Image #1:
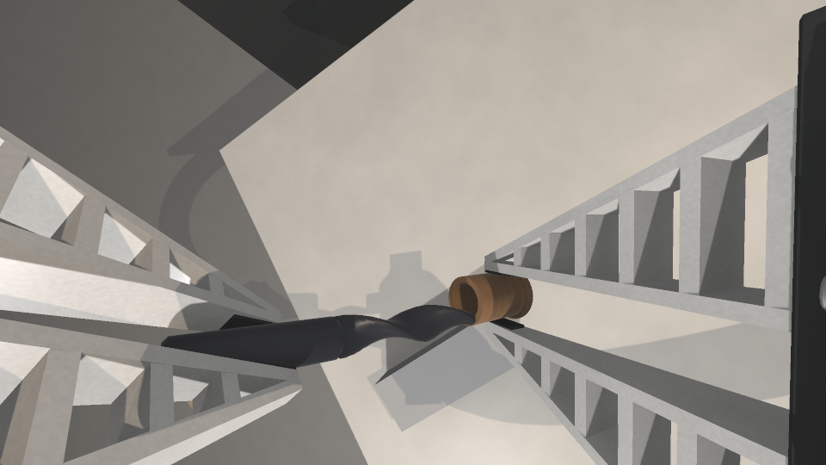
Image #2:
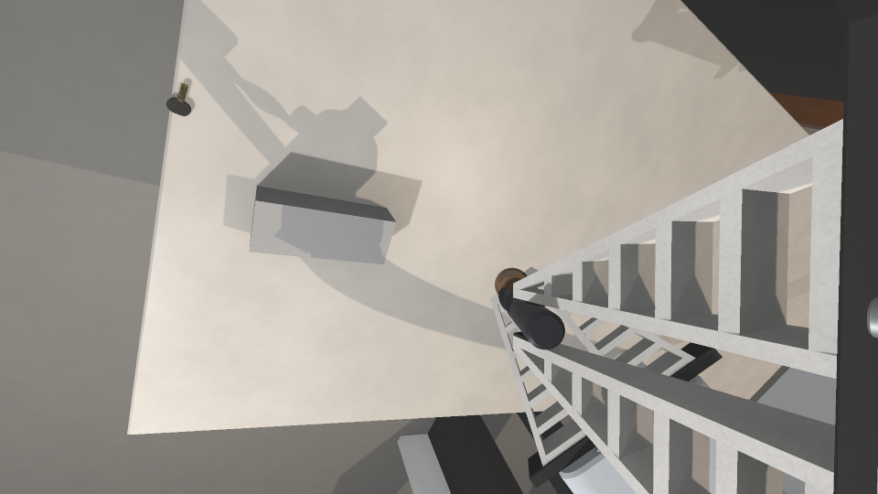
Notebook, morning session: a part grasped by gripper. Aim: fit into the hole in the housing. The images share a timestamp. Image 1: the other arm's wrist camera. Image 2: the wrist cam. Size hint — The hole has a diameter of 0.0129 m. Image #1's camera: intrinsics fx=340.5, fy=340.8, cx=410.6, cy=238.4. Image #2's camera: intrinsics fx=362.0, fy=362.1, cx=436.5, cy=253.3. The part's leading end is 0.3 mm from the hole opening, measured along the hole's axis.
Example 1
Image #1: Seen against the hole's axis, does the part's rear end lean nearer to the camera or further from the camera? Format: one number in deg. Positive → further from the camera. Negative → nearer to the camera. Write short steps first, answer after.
Leading end at (463, 317)
50 mm back along its center line: (324, 339)
If it were straight, that would be at (324, 348)
The difference has a component of 1.5 px nearer to the camera
At about 1.25 px/mm, that's 1.5 / 1.25 = 1.2 mm
Its rear end leans asin(1.2 / 50) = 1° that way, so its leading end points further from the camera
Final answer: -1

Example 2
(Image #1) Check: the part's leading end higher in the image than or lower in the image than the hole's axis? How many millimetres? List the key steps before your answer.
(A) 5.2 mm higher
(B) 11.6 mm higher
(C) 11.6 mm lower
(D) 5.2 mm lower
Leading end at (463, 317), hole at (464, 301)
Gap along the axis ≈ 0.3 mm
Pushed straight in, it lands at (464, 316)
Its miss has a component of 15.3 px toward the bottom of the picture
Scale that way ≈ 2.96 px/mm
Offset = 15.3 / 2.96 = 5.2 mm
Final answer: D

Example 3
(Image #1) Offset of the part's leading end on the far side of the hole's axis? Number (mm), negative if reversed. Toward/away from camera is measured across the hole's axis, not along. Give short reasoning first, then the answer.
Leading end at (463, 317), hole at (464, 301)
Gap along the axis ≈ 0.3 mm
Pushed straight in, it lands at (464, 316)
Its miss has a component of 3.7 px further from the camera
Scale that way ≈ 1.92 px/mm
Offset = 3.7 / 1.92 = 1.9 mm
Final answer: +1.9

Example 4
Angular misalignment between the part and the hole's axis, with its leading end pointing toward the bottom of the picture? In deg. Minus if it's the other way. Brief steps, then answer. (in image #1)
Leading end at (463, 317)
50 mm back along its center line: (324, 339)
If it were straight, that would be at (324, 348)
The difference has a component of 9.2 px toward the top of the picture
At about 3.92 px/mm, that's 9.2 / 3.92 = 2.3 mm
Its rear end leans asin(2.3 / 50) = 3° that way, so its leading end points toward the bottom of the picture
Final answer: +3
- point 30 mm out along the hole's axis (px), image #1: (390, 315)
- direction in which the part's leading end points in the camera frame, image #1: [0.82, 0.01, 0.57]
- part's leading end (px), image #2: (507, 296)
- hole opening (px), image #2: (516, 290)
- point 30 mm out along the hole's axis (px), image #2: (523, 298)
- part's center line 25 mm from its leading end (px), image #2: (515, 302)
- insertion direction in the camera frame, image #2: [0.11, -0.03, 0.99]
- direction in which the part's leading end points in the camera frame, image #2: [0.07, 0.00, 1.00]
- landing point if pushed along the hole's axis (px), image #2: (507, 296)

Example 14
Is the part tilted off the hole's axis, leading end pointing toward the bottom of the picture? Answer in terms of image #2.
yes

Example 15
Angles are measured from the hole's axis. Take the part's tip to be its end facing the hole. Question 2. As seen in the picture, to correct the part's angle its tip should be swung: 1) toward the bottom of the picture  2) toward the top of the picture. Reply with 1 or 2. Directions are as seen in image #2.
2

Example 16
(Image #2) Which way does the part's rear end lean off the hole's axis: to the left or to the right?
right

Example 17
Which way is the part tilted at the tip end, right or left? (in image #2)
Left
